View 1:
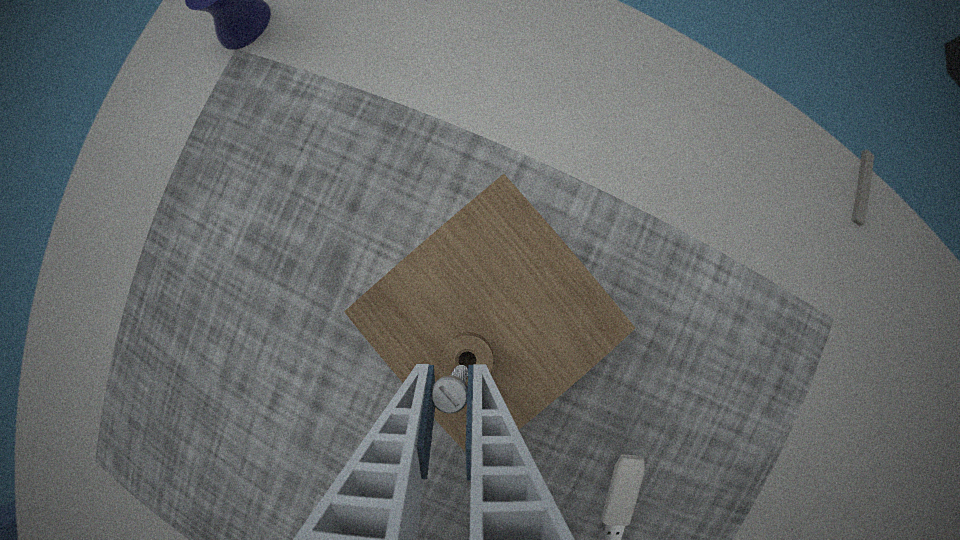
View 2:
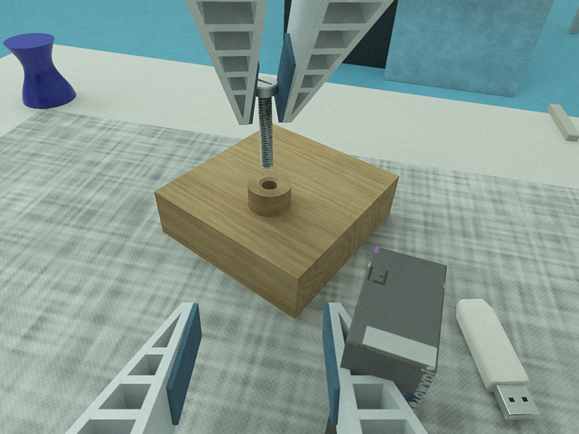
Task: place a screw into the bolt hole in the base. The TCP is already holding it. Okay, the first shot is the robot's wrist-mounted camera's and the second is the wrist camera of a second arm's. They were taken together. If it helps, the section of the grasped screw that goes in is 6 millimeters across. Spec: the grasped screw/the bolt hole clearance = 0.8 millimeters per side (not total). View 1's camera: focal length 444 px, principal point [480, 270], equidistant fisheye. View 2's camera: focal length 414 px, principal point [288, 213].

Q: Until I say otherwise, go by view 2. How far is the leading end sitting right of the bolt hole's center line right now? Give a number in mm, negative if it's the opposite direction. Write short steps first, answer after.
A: Leading end at [267, 165], bolt hole at [269, 183]
Gap along the axis ≈ 12.1 mm
Pushed straight in, it lands at [267, 186]
Its miss has a component of 2.5 px left
Scale that way ≈ 2.06 px/mm
Offset = 2.5 / 2.06 = 1.2 mm
=> -1.2
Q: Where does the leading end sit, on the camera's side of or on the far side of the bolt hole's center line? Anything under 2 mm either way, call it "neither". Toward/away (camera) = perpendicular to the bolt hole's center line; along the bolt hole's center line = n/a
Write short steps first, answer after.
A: Leading end at [267, 165], bolt hole at [269, 183]
Gap along the axis ≈ 12.1 mm
Pushed straight in, it lands at [267, 186]
Its miss has a component of 3.3 px towards the camera
Scale that way ≈ 1.24 px/mm
Offset = 3.3 / 1.24 = 2.7 mm
=> camera's side
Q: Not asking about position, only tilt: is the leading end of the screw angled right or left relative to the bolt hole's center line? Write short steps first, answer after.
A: Leading end at [267, 165]
30 mm back along its center line: [265, 105]
If it were straight, that would be at [267, 105]
The difference has a component of 2.0 px left
At about 2.4 px/mm, that's 2.0 / 2.4 = 0.8 mm
Its rear end leans asin(0.8 / 30) = 2° that way, so its leading end points right
=> right
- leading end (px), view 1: [461, 371]
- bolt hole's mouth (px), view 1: [467, 360]
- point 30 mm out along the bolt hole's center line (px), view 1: [462, 374]
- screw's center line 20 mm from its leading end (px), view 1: [456, 382]
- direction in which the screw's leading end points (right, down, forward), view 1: [0.05, 0.05, 1.00]
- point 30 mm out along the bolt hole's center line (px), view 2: [269, 128]
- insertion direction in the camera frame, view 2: [-0.03, 0.76, 0.65]
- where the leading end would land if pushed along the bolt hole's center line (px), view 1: [463, 366]
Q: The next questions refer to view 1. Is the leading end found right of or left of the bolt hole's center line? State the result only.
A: left
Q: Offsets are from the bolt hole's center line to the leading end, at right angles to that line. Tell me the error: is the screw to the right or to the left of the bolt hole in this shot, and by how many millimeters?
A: To the left, 1.7 millimeters
